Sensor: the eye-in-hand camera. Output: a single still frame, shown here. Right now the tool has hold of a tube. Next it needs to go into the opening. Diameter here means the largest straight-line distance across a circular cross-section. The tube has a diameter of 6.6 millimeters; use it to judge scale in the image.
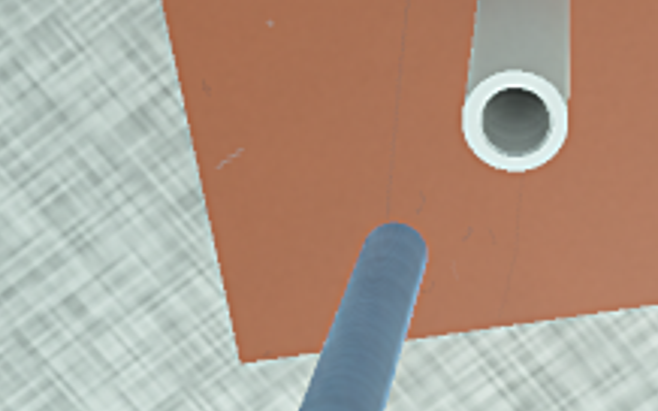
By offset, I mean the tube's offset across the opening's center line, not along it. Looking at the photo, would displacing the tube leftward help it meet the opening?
No

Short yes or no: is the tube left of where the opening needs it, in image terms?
Yes

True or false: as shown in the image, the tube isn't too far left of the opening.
False

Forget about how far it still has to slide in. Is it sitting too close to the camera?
No

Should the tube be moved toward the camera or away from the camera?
toward the camera

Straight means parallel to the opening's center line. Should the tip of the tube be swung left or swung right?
It should be swung left.

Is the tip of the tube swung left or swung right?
It's swung right.

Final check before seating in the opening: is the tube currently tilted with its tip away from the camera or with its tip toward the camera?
It is tilted with its tip 8° away from the camera.
